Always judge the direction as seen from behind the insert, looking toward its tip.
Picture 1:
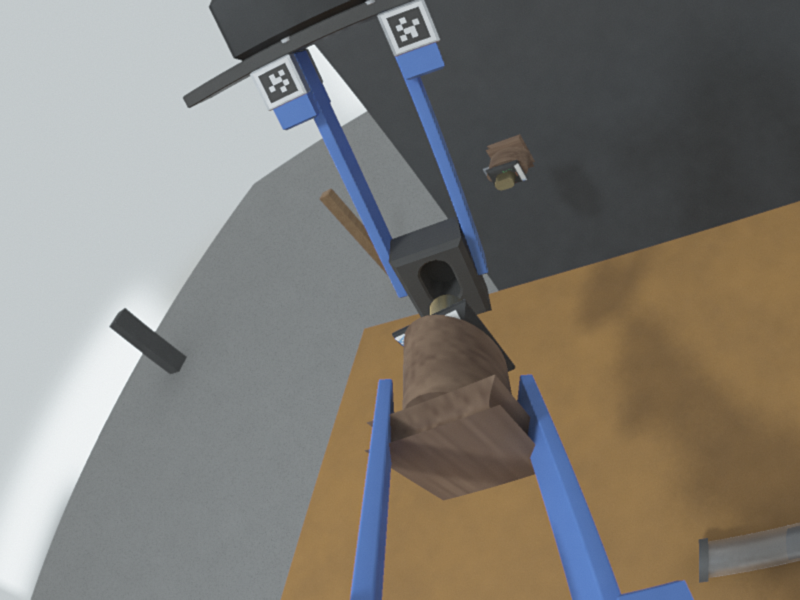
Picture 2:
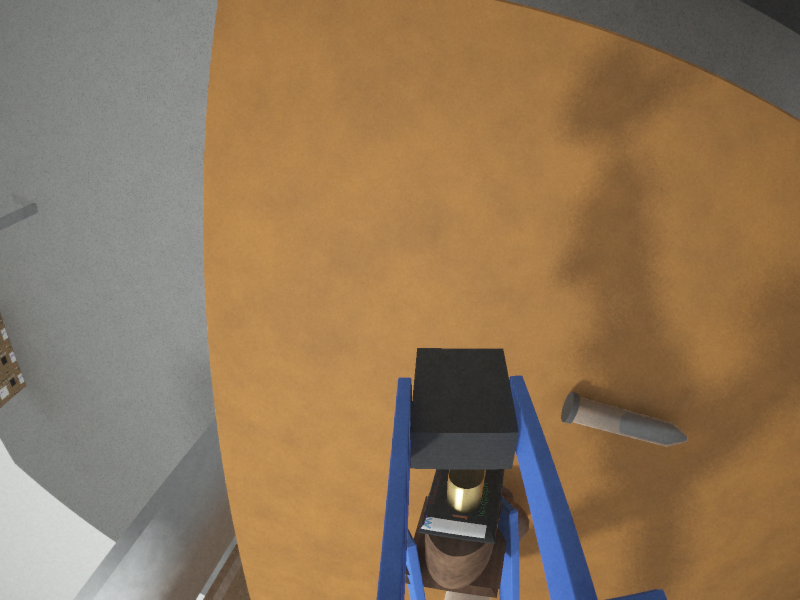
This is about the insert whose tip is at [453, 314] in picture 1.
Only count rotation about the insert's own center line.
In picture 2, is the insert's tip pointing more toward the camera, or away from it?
Toward

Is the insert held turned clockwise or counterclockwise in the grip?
Counterclockwise

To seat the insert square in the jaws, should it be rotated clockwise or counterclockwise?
Clockwise
